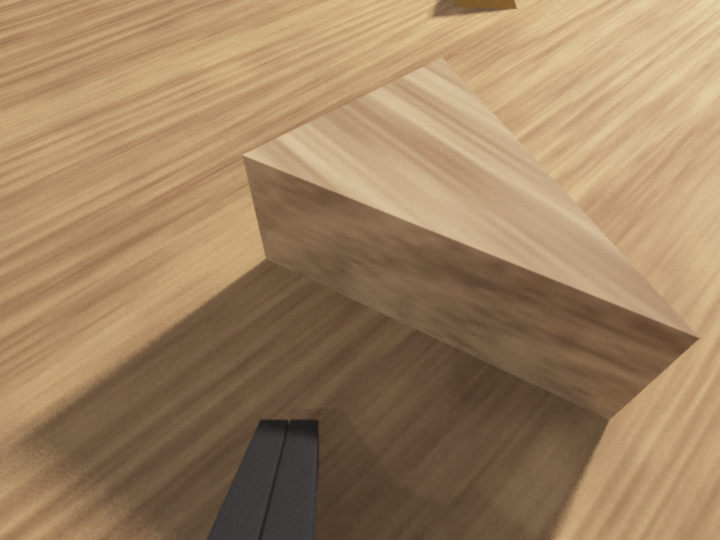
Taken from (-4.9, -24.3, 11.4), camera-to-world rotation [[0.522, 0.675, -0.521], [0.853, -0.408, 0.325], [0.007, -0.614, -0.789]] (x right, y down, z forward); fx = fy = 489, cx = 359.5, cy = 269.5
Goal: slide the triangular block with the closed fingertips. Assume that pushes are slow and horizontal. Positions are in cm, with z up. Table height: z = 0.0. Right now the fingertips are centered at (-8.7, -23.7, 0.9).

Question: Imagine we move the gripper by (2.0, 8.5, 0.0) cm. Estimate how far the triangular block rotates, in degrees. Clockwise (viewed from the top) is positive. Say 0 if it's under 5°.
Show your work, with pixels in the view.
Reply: The push goes from (289, 440) to (631, 331).
In the view, it goes mostly right.
The center of mass is at (429, 217). Projected to the push's height, it's at (424, 244).
The push's line passes below the center of mass.
Pushing right, below the center of mass, turns it counterclockwise.
Answer: -21

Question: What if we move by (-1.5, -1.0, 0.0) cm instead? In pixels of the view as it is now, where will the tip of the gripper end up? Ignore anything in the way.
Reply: (217, 406)
